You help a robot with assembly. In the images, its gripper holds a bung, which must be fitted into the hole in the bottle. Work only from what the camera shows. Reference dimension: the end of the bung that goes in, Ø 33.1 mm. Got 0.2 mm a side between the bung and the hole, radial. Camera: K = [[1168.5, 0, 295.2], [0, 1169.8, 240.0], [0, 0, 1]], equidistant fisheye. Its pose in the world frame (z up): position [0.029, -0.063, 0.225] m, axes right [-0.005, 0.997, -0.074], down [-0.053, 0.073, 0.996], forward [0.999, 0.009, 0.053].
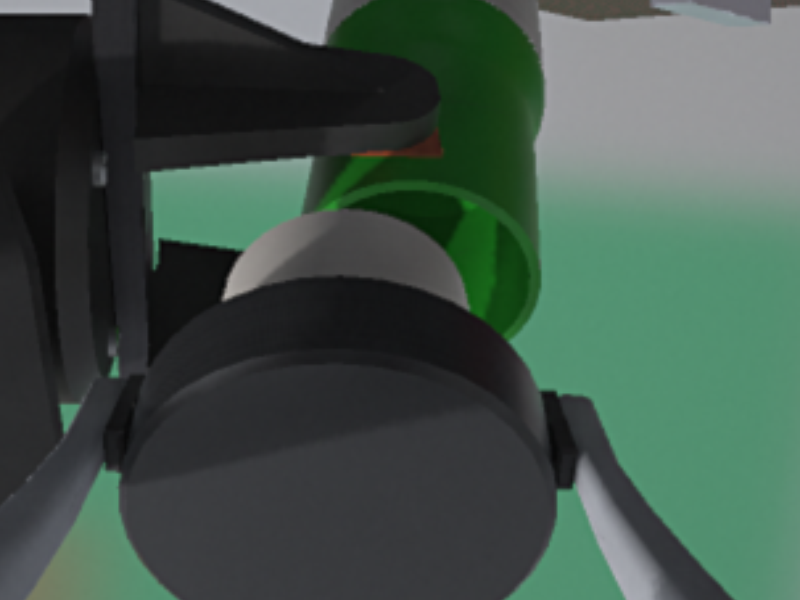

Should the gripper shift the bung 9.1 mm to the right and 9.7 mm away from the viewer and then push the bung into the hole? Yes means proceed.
No. Tilt the bung's back end 4 degrees to the left and 7 degrees away from the viewer, pivoting on its leading end. Then make that move, and push it straight in.
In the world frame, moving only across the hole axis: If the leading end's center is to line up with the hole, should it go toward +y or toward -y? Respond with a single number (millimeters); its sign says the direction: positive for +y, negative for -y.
9.3
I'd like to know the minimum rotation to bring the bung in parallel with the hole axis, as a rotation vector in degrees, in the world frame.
[2, 7, 3]
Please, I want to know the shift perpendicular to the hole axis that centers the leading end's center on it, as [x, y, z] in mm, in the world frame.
[5.0, 9.3, 8.0]
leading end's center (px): (345,313)
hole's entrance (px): (415,281)
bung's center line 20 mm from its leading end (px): (341,416)
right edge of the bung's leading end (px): (465,321)
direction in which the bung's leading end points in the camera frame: [0.06, -0.55, 0.83]
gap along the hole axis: 18.4 mm
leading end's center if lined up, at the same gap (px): (407,372)
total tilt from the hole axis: 8 degrees
